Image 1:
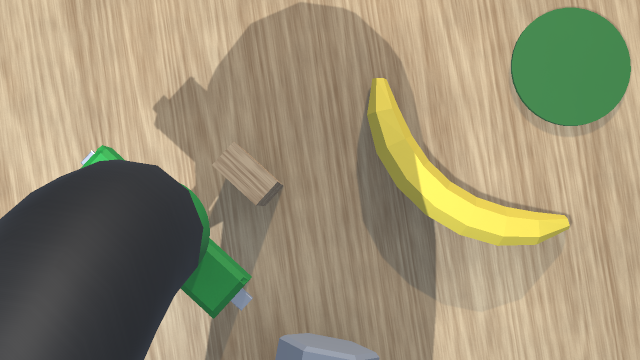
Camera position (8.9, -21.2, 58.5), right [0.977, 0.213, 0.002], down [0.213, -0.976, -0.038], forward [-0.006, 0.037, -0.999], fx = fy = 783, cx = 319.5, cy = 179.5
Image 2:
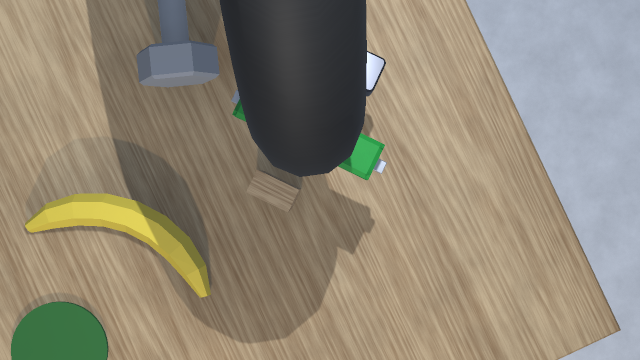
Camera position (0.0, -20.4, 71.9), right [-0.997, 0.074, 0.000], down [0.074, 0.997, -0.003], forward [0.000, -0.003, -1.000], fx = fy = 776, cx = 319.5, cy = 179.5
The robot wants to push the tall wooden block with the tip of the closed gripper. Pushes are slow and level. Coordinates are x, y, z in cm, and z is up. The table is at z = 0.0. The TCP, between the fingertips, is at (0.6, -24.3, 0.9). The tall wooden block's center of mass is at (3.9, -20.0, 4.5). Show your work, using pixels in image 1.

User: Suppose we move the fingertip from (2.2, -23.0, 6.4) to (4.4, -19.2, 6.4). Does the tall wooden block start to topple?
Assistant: Center of mass: (250, 176)
Path: (213, 214) to (258, 165)
The push is 6.4 cm up, and the edge of the base is 1.0 cm past the center of mass.
Tipping takes table friction over about 0.2, and most tables have more.
Answer: Yes
